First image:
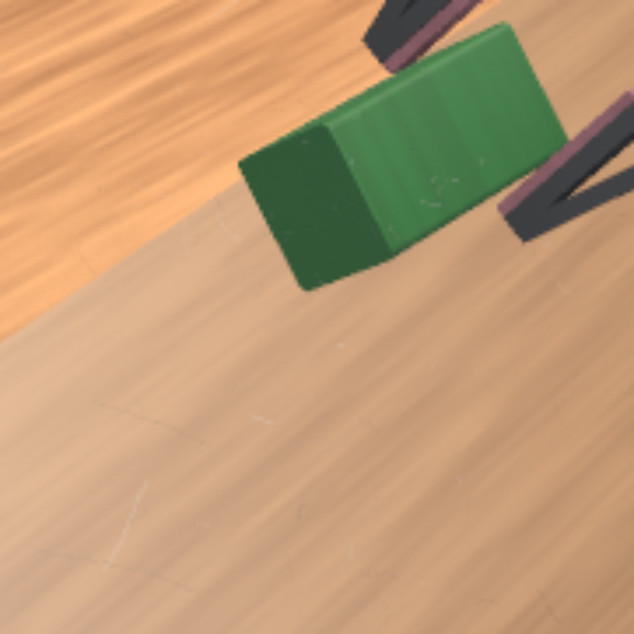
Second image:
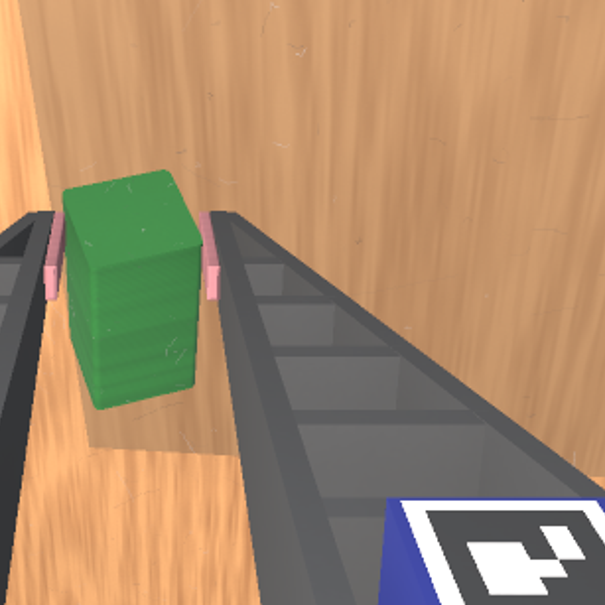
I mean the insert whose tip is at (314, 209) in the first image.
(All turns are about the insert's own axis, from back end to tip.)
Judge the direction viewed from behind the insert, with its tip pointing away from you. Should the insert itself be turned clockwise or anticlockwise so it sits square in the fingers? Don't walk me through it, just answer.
Clockwise
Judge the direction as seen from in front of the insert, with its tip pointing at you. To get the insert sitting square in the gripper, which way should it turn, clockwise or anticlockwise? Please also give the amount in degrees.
Anticlockwise, 17°
